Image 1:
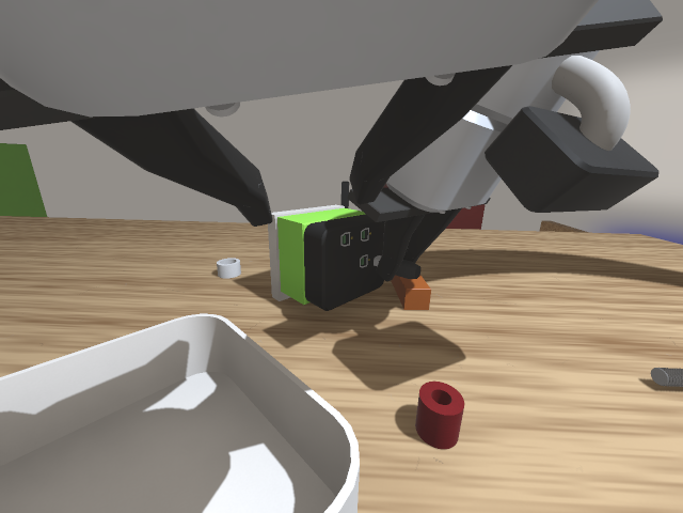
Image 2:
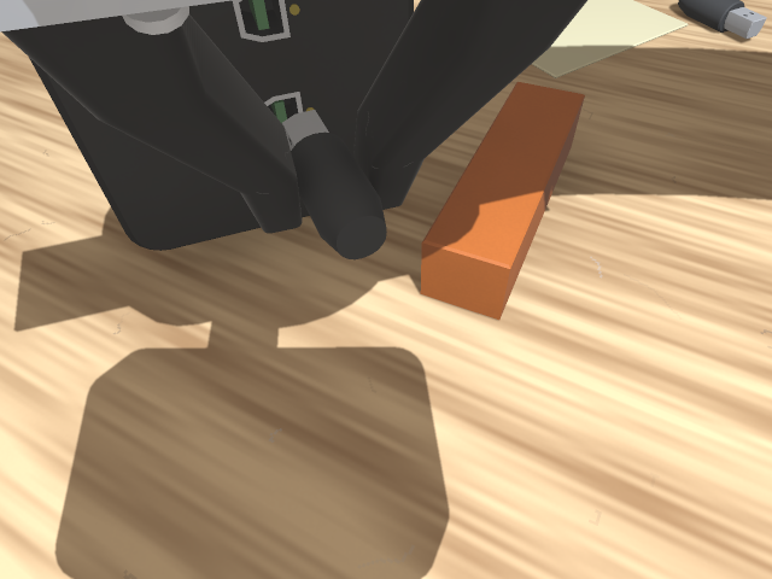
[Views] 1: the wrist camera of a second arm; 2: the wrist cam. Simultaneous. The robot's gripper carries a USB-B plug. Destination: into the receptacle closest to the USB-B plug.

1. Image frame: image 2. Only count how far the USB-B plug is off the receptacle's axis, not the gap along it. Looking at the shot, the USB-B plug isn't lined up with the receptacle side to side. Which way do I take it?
Left
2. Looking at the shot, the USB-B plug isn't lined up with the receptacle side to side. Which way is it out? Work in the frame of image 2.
Right
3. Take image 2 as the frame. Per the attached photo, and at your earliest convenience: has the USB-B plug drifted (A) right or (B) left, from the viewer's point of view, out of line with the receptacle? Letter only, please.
A
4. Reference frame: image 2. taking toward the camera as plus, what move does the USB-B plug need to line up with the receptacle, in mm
-2 mm
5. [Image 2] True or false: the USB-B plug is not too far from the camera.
True
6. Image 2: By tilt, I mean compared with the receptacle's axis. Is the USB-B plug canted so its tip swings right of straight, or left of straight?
Left
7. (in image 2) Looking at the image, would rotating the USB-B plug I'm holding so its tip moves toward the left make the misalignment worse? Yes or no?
Yes
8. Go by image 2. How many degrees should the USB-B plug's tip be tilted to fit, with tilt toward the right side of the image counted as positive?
4°
